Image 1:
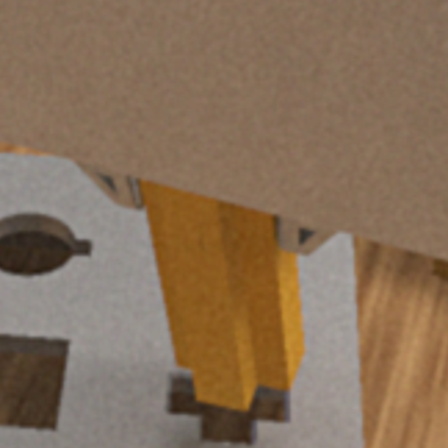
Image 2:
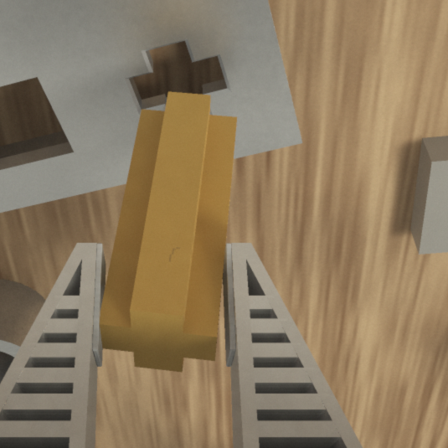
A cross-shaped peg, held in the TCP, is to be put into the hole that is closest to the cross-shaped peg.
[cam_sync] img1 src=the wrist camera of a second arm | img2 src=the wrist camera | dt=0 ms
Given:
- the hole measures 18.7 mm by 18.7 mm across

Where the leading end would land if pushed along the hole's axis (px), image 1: (234, 409)
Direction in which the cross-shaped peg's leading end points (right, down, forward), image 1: [0.16, 0.64, 0.75]
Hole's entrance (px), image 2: (178, 85)

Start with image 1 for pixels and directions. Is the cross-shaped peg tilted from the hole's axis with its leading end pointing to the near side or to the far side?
Far side

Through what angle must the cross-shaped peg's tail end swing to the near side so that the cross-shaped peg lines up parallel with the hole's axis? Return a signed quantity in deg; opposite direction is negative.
-7

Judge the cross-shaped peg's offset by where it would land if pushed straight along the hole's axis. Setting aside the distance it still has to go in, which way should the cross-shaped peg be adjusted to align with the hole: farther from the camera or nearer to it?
Farther
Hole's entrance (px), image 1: (227, 396)
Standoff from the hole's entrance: 11.4 mm
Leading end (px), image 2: (188, 127)

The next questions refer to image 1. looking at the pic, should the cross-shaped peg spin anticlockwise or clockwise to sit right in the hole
anticlockwise
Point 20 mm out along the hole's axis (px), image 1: (237, 306)

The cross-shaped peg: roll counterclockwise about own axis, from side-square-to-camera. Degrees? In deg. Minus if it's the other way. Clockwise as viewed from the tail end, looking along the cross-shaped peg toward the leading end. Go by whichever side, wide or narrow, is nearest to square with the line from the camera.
-25
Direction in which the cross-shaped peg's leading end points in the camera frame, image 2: [0.13, -0.76, 0.64]
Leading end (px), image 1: (240, 359)
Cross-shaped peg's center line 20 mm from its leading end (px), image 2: (177, 208)
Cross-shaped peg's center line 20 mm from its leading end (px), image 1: (228, 273)
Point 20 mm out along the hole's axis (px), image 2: (179, 146)
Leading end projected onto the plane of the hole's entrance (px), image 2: (187, 93)

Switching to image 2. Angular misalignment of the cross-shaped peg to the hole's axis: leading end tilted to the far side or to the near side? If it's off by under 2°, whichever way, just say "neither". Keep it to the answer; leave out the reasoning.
Near side

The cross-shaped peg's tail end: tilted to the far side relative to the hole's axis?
Yes

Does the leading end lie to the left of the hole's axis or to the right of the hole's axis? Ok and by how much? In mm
1.8 mm right

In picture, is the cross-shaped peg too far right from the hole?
Yes
